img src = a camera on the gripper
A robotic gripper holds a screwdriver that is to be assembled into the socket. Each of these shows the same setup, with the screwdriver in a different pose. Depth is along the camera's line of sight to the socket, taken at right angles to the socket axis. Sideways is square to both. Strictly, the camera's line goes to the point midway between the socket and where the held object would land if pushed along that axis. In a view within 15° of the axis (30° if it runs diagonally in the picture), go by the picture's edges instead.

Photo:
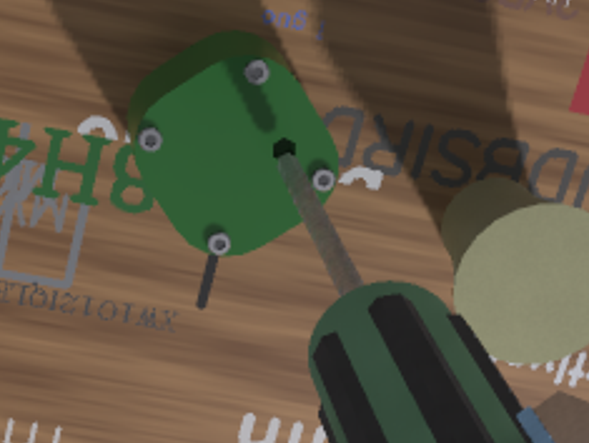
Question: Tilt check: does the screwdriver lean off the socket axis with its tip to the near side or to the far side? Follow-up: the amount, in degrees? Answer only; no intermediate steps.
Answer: Near side, 1 degree
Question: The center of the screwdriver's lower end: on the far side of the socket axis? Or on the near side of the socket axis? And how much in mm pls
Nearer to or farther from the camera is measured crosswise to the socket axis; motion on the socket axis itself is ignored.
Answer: Far side, 0.9 mm
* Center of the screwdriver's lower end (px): x=286, y=162
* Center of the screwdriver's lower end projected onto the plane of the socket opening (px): x=283, y=155
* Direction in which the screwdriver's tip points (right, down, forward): [-0.05, -0.42, 0.90]

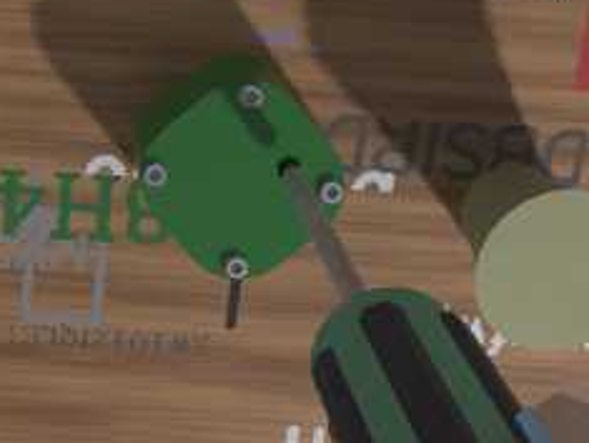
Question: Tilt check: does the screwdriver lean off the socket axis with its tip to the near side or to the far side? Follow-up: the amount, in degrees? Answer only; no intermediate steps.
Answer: 0 degrees
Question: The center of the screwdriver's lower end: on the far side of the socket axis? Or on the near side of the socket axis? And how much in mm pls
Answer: 0.0 mm
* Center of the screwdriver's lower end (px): x=292, y=175
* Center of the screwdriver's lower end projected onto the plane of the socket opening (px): x=288, y=168
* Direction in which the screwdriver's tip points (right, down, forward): [-0.04, -0.41, 0.91]

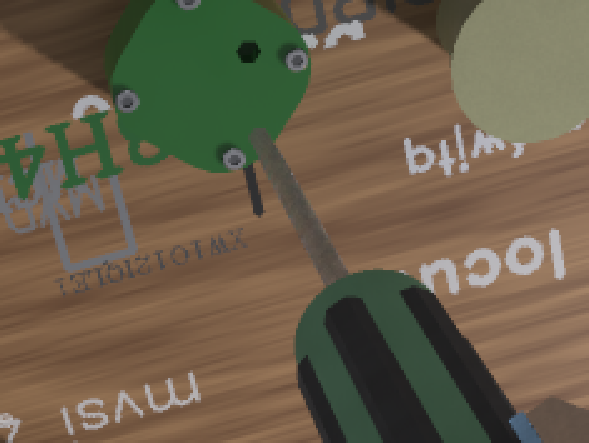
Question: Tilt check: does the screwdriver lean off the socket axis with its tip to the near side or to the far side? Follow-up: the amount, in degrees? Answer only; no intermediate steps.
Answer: Near side, 3 degrees
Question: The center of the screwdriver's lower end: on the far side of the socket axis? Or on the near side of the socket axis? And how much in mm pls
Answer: Far side, 7.9 mm
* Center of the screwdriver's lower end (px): x=258, y=136
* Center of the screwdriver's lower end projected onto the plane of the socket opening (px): x=240, y=100
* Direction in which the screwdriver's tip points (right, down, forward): [-0.09, -0.46, 0.88]

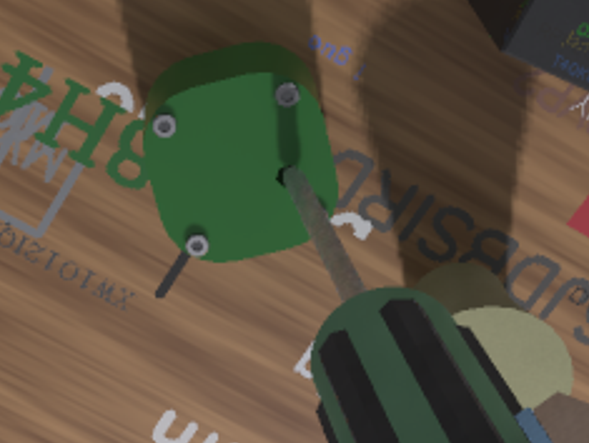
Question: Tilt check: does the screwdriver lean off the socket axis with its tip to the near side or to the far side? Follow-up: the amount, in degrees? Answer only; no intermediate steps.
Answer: Far side, 2 degrees
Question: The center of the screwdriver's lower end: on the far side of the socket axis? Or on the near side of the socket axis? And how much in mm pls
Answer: Near side, 0.7 mm
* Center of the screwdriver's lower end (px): x=292, y=175
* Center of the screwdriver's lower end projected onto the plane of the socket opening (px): x=292, y=172
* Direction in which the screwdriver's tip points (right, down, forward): [-0.04, -0.41, 0.91]
